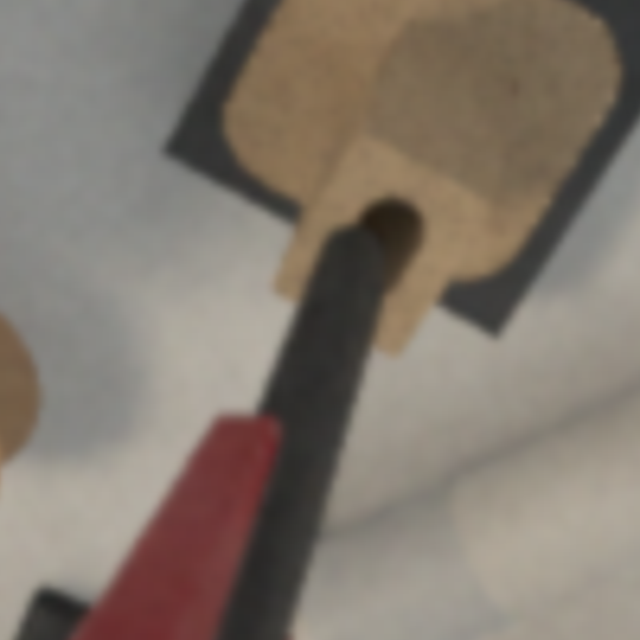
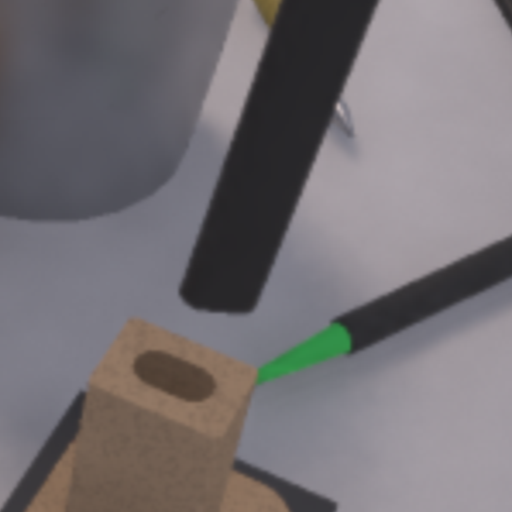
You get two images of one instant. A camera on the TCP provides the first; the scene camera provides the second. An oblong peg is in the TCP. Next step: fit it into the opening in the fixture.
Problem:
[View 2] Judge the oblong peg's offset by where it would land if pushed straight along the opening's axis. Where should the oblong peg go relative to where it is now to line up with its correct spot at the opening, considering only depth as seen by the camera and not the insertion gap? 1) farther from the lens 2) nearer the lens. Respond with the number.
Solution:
2

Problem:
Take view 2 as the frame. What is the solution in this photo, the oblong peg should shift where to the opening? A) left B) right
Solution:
A

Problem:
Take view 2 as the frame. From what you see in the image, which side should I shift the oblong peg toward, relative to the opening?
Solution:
The left

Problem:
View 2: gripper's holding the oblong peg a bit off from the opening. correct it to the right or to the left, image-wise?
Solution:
to the left

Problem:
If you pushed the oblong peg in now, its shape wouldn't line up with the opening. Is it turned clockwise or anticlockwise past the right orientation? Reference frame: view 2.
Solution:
It's turned anticlockwise past it.

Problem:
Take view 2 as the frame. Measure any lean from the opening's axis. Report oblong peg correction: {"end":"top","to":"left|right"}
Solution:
{"end":"top","to":"left"}
